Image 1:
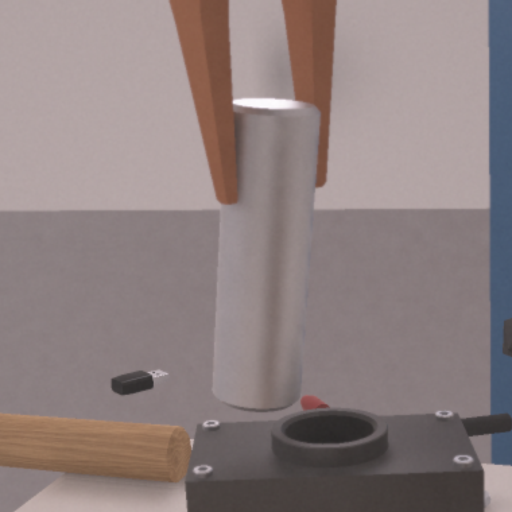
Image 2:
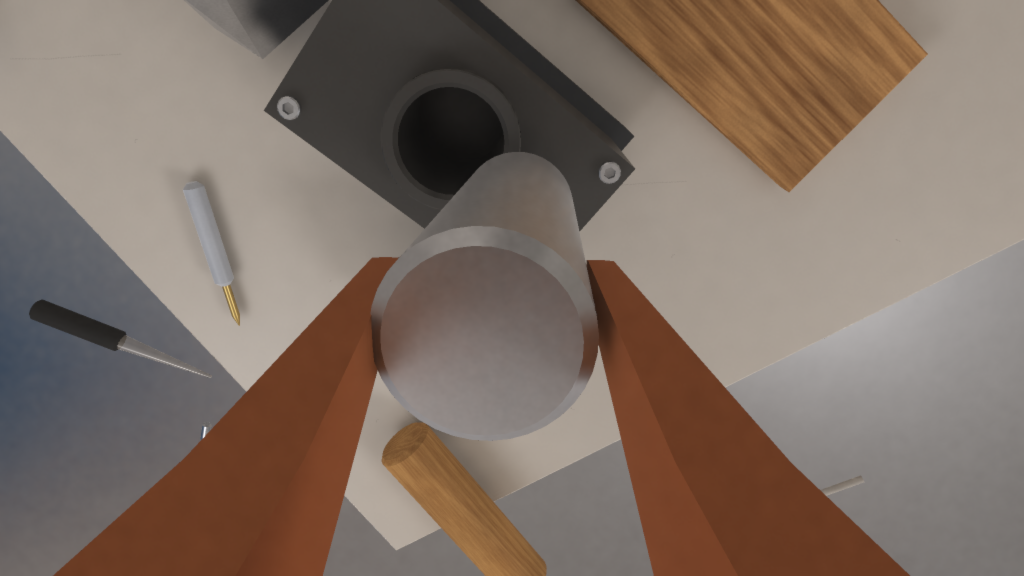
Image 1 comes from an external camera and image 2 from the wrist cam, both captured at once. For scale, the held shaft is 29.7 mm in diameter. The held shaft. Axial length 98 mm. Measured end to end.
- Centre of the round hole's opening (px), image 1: [329, 426]
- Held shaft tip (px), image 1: [256, 397]
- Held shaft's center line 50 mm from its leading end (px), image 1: [264, 253]
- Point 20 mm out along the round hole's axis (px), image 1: [326, 370]
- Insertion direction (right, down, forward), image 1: [0.07, 0.97, 0.25]
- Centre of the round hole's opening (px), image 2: [450, 143]
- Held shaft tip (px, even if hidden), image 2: [518, 206]
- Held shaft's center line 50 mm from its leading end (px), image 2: [505, 251]
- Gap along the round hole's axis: 11.5 mm
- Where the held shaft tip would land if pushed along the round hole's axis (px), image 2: [517, 195]
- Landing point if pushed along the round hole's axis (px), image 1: [258, 429]
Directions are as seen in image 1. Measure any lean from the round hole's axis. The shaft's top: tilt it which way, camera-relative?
Away from the camera.
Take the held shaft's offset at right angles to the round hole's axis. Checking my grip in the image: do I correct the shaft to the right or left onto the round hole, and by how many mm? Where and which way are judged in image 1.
Right, 23.9 mm
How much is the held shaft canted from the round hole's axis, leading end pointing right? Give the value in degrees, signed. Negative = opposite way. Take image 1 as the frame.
-6
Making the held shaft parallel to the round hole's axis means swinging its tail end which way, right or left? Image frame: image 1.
Left
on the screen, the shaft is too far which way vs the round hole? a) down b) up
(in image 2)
a
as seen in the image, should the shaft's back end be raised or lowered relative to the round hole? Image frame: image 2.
it should be lowered.
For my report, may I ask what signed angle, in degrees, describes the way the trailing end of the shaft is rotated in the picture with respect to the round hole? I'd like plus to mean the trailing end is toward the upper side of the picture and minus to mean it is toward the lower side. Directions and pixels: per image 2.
+6°
